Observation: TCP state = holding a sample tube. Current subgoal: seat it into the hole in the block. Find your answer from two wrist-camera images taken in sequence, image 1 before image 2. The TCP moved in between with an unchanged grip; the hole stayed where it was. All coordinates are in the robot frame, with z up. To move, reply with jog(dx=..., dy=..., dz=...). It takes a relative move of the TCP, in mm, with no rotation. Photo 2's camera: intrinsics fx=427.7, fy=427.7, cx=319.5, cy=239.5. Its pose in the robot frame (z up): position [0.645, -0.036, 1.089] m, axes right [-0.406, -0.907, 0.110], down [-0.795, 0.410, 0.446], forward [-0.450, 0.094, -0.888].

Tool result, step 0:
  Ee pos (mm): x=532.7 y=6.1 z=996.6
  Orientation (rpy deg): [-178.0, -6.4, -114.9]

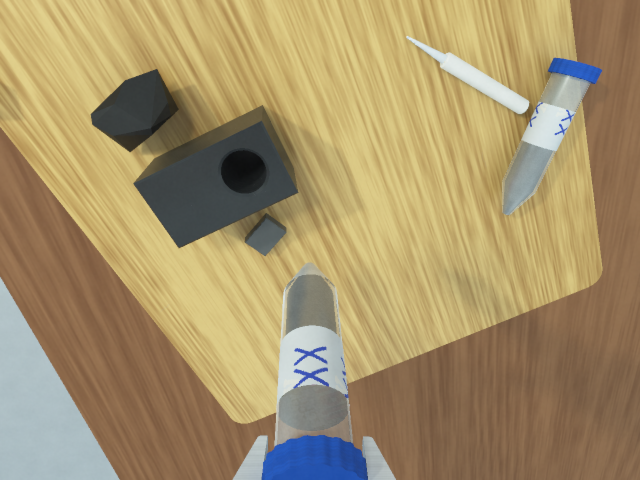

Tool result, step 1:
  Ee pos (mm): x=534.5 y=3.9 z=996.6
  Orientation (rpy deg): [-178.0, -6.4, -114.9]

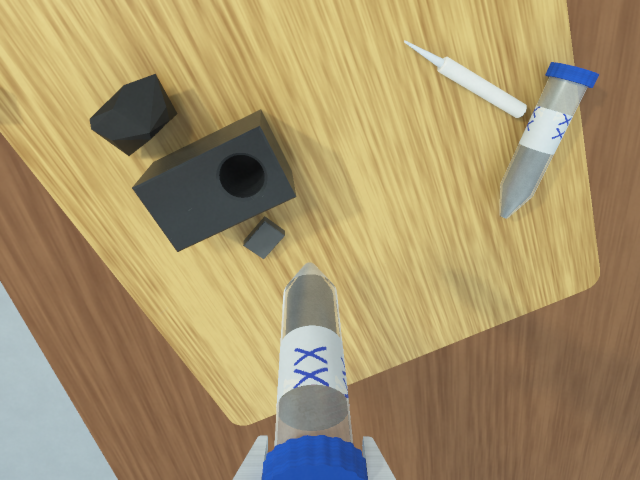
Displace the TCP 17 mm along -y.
jog(dx=0.0, dy=-17.0, dz=0.0)

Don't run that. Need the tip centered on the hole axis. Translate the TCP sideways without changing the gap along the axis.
jog(dx=38.9, dy=19.7, dz=0.0)
